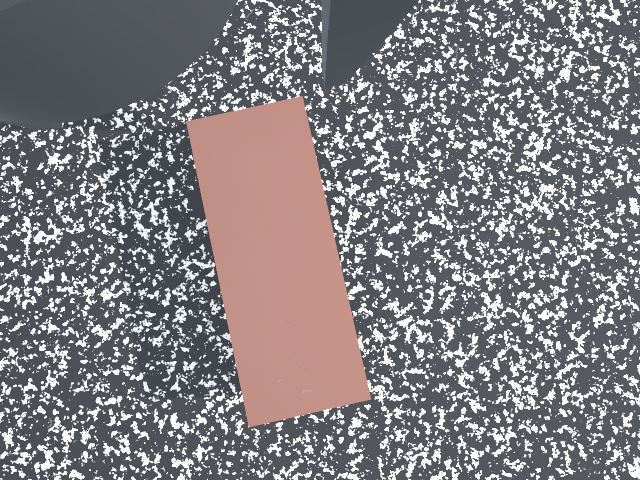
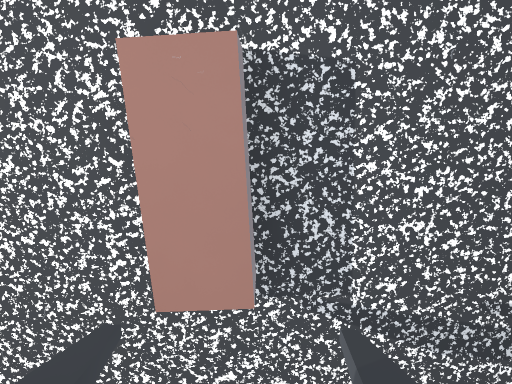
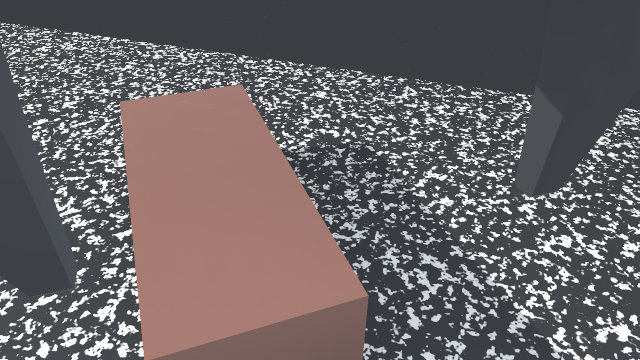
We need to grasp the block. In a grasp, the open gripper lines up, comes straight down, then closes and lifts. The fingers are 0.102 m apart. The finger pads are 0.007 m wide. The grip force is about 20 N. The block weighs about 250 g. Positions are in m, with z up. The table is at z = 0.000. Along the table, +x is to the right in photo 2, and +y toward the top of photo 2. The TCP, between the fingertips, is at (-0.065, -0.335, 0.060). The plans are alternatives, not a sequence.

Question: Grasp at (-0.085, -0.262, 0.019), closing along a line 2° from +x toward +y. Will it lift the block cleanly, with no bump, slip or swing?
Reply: Yes

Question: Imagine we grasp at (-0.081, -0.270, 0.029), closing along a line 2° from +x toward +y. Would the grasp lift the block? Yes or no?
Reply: Yes

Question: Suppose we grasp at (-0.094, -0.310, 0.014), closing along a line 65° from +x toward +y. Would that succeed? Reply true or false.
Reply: false

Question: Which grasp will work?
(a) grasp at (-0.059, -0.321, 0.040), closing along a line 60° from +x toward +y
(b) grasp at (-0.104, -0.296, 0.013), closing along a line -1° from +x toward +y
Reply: (b)

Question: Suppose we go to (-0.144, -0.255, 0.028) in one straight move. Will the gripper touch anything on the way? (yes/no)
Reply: yes

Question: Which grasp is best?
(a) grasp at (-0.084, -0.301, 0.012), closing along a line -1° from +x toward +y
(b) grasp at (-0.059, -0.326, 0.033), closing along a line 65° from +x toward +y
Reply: (a)
